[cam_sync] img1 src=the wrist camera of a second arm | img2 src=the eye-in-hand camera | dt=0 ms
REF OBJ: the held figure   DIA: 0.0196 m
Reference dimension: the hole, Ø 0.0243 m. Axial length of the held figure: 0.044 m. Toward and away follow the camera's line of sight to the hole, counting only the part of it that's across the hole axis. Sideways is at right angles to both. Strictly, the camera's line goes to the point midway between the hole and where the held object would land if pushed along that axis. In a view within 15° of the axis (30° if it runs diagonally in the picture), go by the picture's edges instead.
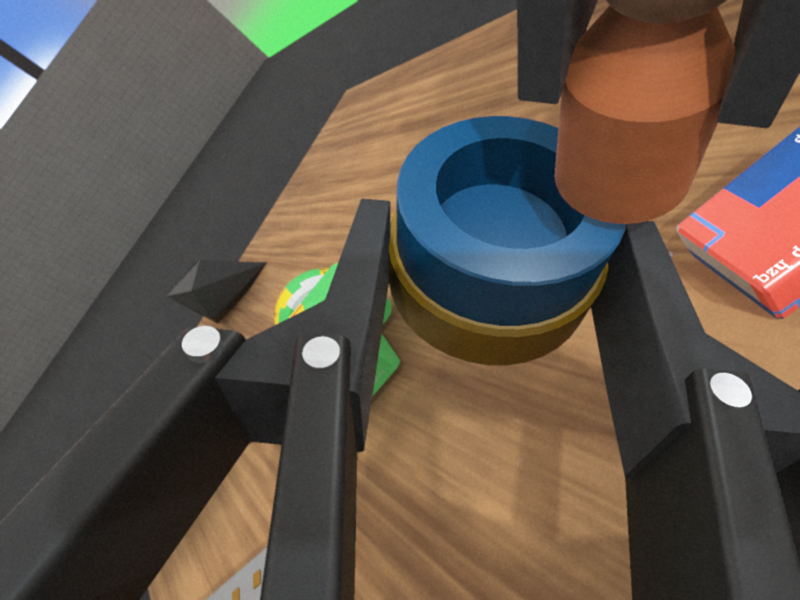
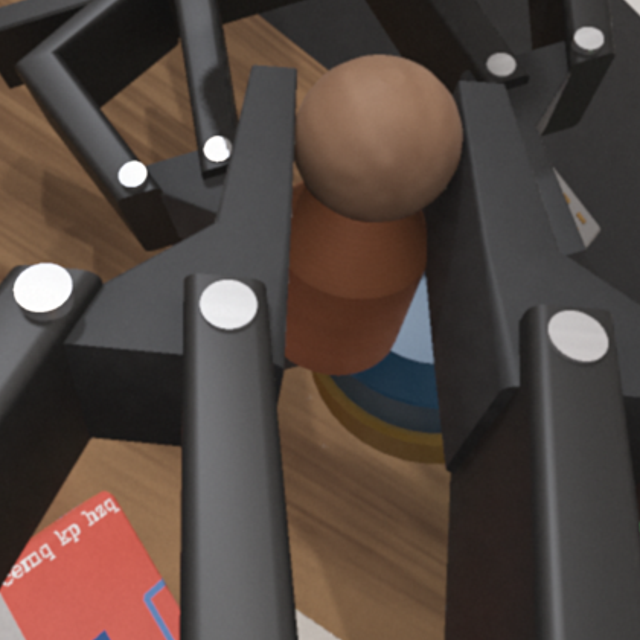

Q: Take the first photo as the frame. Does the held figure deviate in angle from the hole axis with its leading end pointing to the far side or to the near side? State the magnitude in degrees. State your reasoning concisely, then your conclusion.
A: If it were straight, the held figure would be seen about 51° from end-on
It's seen about 43° from end-on
Its rear end leans 51 - 43 = 8° to the near side, so its leading end points to the far side
Answer: 8° to the far side

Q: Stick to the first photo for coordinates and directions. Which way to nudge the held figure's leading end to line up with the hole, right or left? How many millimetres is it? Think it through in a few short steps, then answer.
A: Leading end at (620, 174), hole at (511, 189)
Gap along the axis ≈ 3.5 mm
Pushed straight in, it lands at (612, 190)
Its miss has a component of 94.9 px right
Scale that way ≈ 6.39 px/mm
Offset = 94.9 / 6.39 = 14.9 mm
Answer: 14.9 mm left

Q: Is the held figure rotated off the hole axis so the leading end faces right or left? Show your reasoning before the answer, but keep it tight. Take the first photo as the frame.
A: Leading end at (620, 174)
20 mm back along its center line: (648, 60)
If it were straight, that would be at (683, 51)
The difference has a component of 30.6 px left
At about 8.72 px/mm, that's 30.6 / 8.72 = 3.5 mm
Its rear end leans asin(3.5 / 20) = 10° that way, so its leading end points right
Answer: Right
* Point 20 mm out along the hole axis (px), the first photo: (542, 75)
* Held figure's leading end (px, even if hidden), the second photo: (329, 314)
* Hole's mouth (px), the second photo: (433, 285)
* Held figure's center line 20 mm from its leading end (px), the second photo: (352, 228)
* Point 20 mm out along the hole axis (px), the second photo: (445, 213)
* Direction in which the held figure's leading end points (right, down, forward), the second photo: [-0.02, 0.61, 0.79]
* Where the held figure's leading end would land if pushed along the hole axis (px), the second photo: (330, 324)

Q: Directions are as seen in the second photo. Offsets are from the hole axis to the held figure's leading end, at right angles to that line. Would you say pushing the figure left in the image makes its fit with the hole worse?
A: Yes

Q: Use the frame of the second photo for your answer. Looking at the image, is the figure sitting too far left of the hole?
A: Yes
